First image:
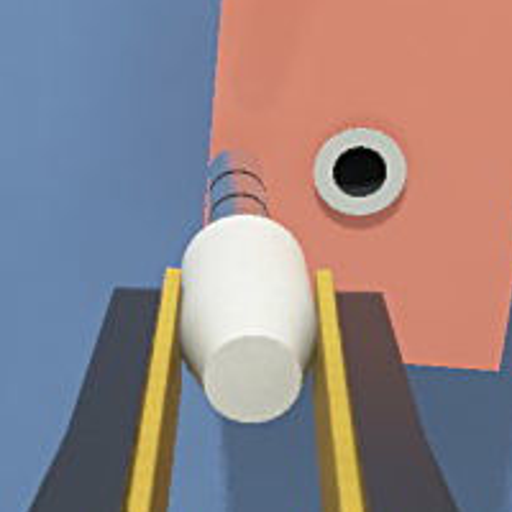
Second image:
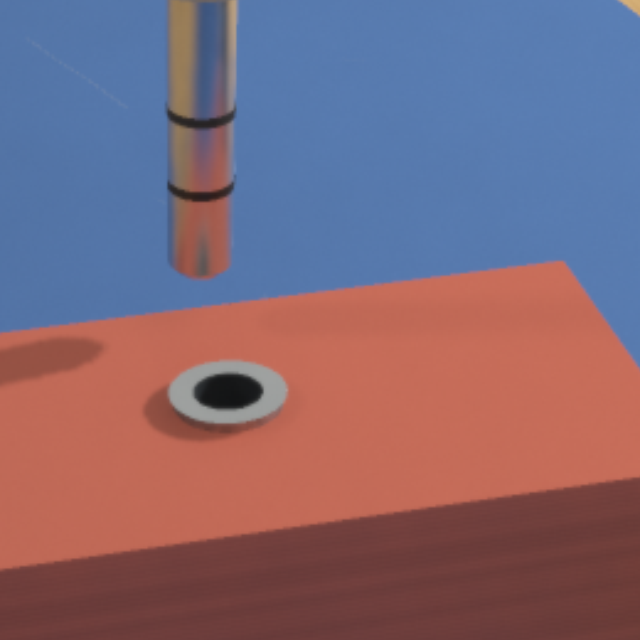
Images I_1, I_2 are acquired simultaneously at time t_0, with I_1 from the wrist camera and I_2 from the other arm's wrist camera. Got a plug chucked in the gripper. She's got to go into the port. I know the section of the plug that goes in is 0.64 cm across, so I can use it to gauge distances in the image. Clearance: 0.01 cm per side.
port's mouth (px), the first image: x=359, y=171
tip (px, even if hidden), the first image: x=235, y=171
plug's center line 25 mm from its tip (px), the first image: x=242, y=253
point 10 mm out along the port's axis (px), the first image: x=366, y=202
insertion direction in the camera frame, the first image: [0.00, -0.33, 0.94]
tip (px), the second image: x=200, y=268
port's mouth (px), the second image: x=227, y=391
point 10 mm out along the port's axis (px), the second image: x=225, y=297
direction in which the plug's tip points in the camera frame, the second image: [-0.01, 0.79, 0.62]
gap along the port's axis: 5.0 mm
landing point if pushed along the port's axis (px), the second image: x=201, y=312
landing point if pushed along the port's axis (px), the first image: x=235, y=157
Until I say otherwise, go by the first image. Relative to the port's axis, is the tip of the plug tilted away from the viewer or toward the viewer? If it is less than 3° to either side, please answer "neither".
neither
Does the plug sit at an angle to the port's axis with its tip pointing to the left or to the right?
left
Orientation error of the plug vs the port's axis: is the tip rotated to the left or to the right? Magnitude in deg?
left, 2.6°
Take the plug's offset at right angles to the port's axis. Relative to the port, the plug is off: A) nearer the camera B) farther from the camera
A
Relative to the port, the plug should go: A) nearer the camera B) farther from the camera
B
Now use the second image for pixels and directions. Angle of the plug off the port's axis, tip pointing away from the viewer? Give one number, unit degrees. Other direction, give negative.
2.0
